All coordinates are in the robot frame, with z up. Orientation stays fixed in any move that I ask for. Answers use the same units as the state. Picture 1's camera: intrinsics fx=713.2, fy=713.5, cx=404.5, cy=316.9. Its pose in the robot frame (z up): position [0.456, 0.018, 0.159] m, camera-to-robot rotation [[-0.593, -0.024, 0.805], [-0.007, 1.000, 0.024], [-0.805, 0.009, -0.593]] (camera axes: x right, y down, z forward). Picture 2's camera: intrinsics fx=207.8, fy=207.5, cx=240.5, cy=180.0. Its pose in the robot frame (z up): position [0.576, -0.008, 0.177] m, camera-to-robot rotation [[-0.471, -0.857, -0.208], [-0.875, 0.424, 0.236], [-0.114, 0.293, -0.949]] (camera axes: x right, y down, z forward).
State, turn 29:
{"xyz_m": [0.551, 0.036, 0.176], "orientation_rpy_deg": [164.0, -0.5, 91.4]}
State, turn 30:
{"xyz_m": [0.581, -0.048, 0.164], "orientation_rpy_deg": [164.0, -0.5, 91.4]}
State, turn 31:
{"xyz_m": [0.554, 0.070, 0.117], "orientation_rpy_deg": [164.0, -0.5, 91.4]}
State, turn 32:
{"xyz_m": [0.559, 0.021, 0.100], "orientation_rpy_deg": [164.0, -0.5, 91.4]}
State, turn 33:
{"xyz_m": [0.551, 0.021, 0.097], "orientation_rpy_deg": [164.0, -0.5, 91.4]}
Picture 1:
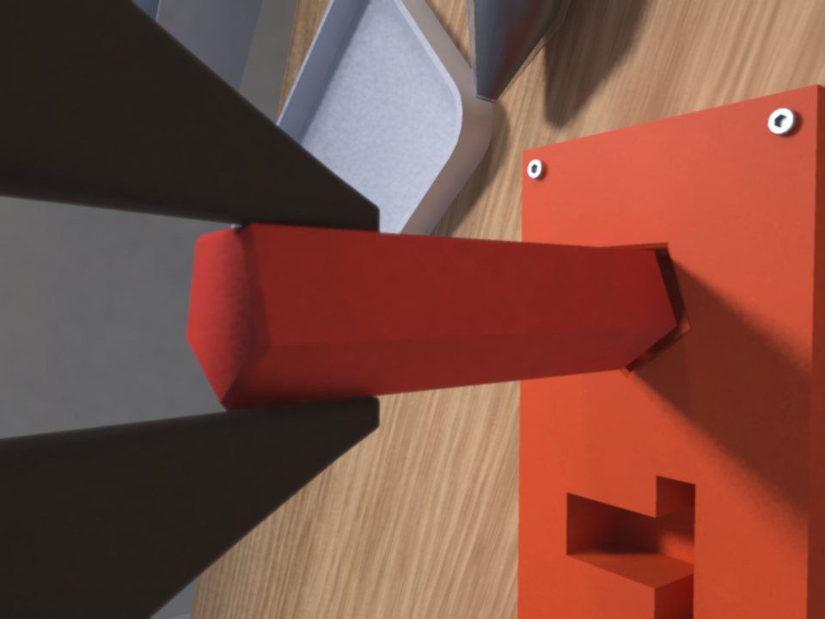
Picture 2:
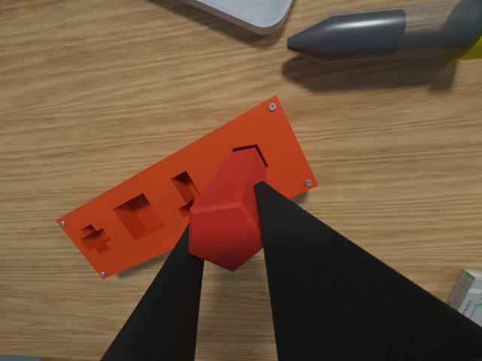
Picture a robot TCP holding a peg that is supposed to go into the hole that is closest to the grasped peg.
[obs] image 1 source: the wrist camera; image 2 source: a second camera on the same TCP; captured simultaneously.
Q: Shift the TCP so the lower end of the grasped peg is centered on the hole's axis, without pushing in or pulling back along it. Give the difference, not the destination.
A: [0.000, 0.000, 0.000]

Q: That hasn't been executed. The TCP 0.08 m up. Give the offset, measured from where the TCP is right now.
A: [0.000, 0.000, 0.080]
